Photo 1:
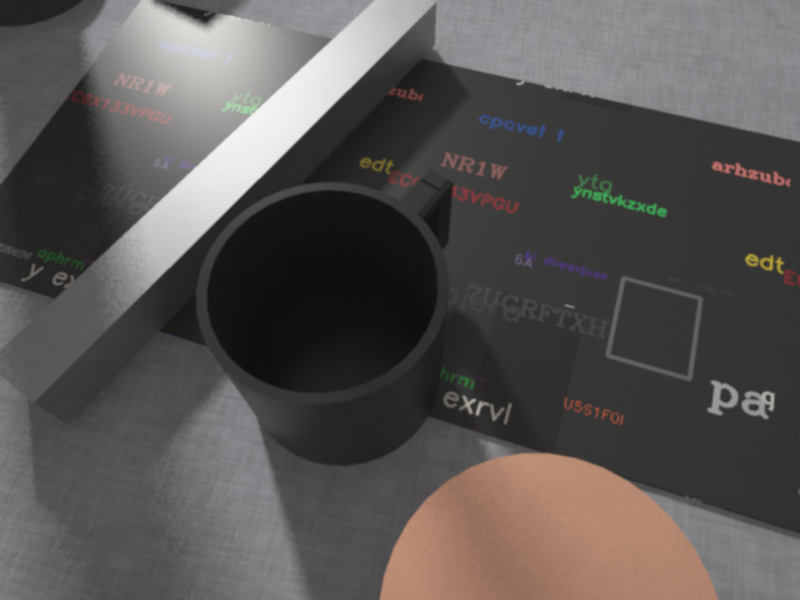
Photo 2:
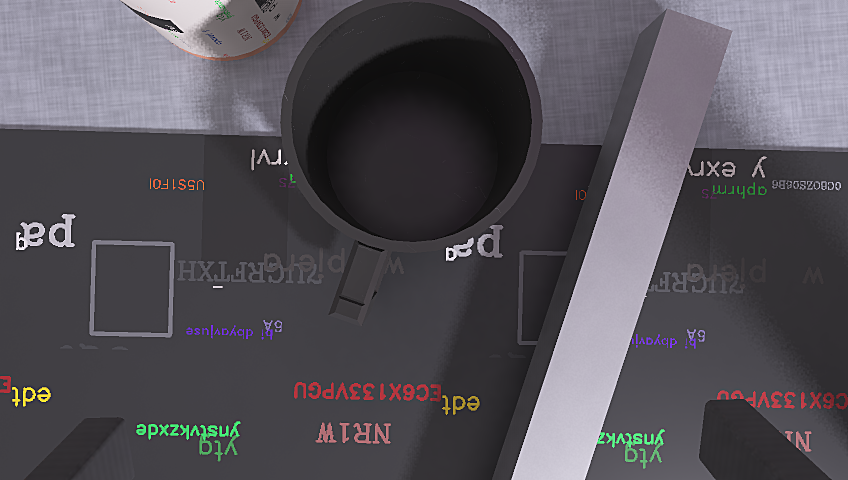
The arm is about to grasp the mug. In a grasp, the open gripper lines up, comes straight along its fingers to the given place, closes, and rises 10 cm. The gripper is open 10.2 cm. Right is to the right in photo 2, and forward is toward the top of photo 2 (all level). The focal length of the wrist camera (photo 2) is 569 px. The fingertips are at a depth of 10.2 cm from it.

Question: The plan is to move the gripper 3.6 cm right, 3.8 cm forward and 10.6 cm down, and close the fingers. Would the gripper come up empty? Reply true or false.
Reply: true
